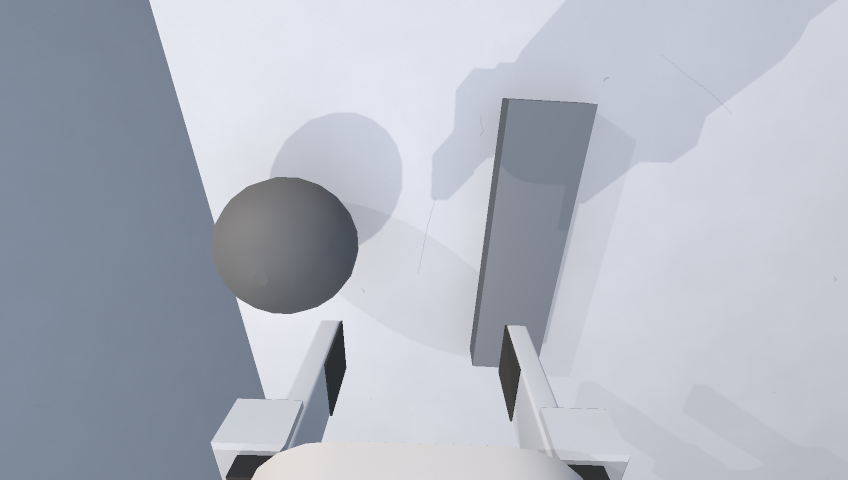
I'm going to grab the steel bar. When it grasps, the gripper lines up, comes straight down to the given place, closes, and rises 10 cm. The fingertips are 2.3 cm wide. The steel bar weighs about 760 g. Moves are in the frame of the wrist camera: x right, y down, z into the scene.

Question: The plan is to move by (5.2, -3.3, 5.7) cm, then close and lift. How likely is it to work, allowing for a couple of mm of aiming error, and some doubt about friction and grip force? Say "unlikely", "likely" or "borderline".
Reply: likely

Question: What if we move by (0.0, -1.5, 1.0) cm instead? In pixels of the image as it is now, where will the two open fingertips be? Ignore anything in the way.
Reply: (350, 301) and (495, 305)

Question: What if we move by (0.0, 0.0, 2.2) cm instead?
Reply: (355, 330) and (490, 334)
